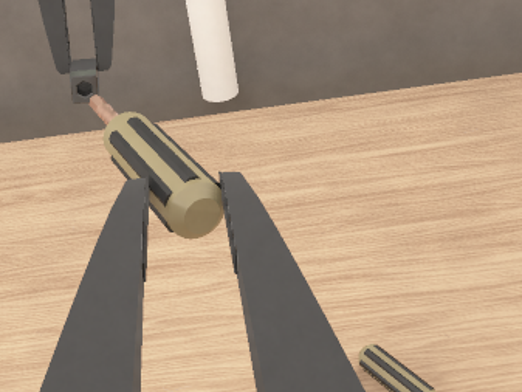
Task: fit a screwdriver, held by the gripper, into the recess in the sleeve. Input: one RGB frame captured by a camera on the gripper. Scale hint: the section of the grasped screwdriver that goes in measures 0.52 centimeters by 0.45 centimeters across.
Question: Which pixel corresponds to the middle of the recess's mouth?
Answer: (84, 89)
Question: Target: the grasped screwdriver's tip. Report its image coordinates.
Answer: (95, 101)
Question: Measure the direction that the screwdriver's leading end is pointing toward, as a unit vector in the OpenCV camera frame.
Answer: [-0.45, -0.35, 0.82]
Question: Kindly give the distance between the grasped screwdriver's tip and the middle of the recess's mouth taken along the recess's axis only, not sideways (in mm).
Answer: 11.4
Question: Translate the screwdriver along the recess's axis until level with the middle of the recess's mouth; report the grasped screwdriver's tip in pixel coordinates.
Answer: (95, 91)
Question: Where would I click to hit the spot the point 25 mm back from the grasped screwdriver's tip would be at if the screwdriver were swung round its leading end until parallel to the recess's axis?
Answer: (94, 125)
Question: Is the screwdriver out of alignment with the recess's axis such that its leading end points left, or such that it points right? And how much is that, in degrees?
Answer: 17° left
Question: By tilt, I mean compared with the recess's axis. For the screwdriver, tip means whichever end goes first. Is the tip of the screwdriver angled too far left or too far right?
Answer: Too far left
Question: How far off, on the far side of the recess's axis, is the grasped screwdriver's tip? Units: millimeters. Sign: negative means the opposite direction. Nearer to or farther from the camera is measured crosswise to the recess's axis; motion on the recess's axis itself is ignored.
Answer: +0.3
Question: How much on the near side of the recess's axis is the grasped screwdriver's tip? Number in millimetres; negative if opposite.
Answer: -0.3
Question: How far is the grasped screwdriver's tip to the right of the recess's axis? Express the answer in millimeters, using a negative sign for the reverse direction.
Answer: +4.1
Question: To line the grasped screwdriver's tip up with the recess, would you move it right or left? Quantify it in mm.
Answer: 4.1 mm left
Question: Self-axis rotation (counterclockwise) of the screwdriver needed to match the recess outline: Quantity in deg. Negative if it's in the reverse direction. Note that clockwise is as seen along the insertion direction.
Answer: +8
